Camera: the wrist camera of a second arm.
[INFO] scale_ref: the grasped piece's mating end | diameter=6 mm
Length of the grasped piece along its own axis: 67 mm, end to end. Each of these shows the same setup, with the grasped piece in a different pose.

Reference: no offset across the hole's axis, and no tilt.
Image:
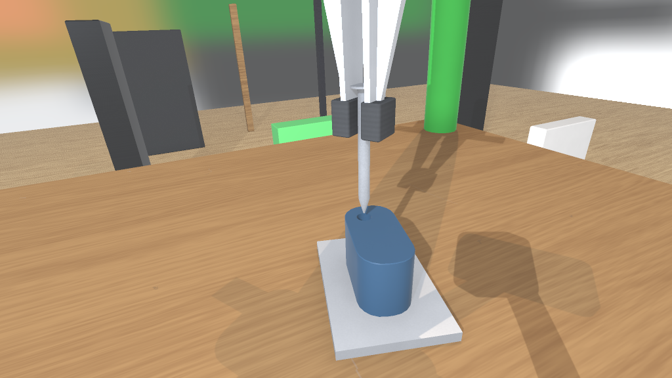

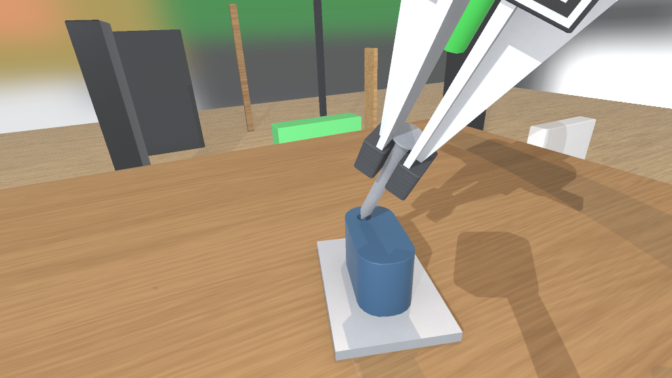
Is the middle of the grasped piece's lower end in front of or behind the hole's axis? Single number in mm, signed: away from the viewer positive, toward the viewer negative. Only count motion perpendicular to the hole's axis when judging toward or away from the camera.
-2.5
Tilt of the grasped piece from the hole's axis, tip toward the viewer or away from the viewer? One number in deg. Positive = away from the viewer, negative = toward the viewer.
31
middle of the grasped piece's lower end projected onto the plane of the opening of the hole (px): (361, 219)
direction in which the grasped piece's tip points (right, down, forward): [-0.20, 0.54, 0.82]

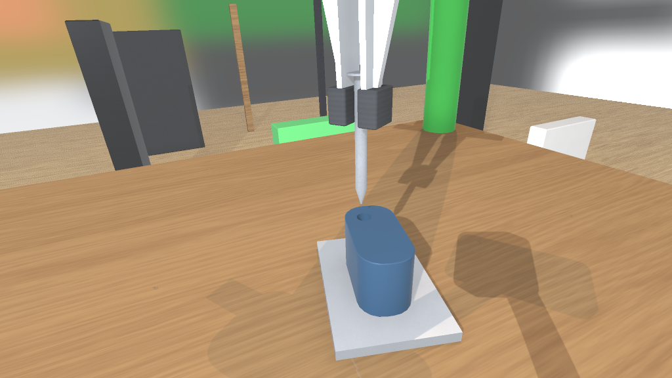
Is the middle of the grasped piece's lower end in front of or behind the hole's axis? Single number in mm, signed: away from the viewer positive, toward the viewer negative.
0.2
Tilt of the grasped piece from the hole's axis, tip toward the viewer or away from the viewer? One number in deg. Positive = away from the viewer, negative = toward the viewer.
0
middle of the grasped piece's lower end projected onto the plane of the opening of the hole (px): (361, 216)
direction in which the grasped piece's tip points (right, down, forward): [0.04, 0.91, 0.42]

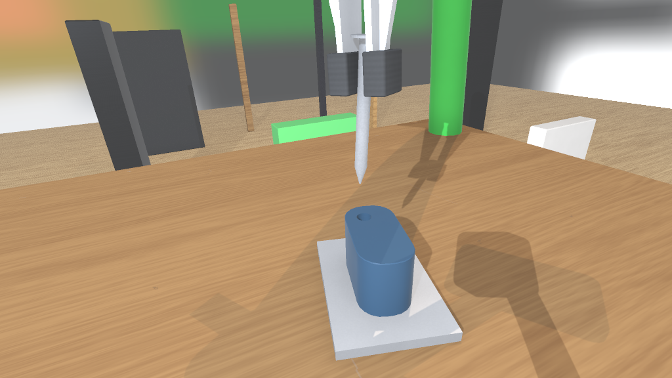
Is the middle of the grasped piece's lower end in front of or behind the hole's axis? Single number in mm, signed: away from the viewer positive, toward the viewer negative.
-7.7
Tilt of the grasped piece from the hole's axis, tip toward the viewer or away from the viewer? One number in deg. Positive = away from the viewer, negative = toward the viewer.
2
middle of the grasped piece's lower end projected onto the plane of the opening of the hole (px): (360, 224)
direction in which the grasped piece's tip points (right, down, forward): [-0.01, 0.89, 0.46]
